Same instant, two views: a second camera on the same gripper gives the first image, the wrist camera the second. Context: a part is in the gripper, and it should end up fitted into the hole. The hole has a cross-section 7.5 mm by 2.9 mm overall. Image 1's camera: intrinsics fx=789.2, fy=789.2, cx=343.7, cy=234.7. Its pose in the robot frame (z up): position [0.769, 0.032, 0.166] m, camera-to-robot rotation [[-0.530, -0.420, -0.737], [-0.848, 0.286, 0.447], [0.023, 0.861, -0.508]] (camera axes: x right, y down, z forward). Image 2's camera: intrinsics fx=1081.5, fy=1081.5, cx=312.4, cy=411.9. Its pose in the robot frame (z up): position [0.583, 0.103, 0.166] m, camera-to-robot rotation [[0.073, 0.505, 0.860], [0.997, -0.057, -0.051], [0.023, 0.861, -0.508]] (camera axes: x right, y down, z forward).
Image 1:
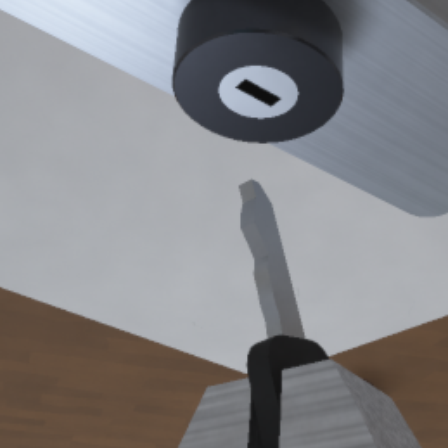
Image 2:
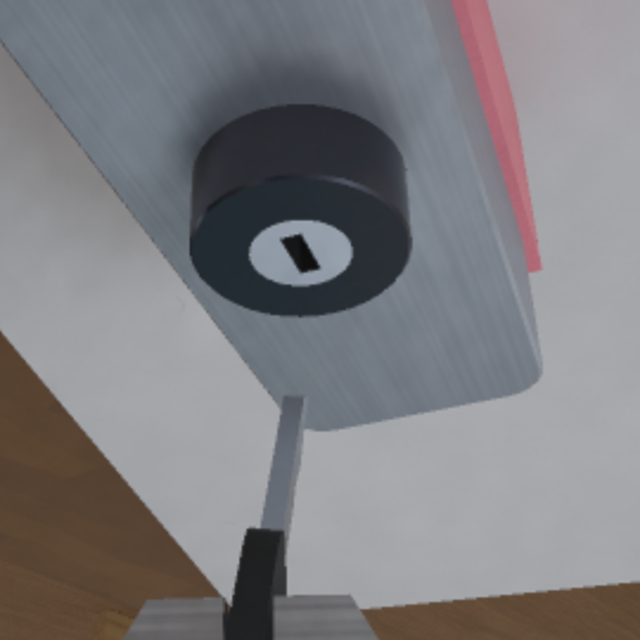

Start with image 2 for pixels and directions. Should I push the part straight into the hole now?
No. Swing the part's back end 7° right and 15° to the far side, pivoting on its tip. Turn it 19° counterclockwise, as seen from its back end. Move the part 1 mm right and 3 mm to the near side. Then guide it straight in.
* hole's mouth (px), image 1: (258, 92)
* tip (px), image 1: (248, 184)
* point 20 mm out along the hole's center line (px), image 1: (254, 194)
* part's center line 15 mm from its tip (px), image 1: (271, 277)
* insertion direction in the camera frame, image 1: [-0.02, -0.86, 0.51]
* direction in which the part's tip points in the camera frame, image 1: [-0.25, -0.91, 0.34]
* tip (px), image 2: (297, 400)
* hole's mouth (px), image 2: (300, 253)
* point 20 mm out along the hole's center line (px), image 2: (303, 388)
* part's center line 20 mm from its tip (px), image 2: (275, 531)
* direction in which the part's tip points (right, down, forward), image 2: [0.10, -0.70, 0.71]
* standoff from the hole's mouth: 20 mm
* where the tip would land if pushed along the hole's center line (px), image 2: (294, 267)
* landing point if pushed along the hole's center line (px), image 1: (253, 81)
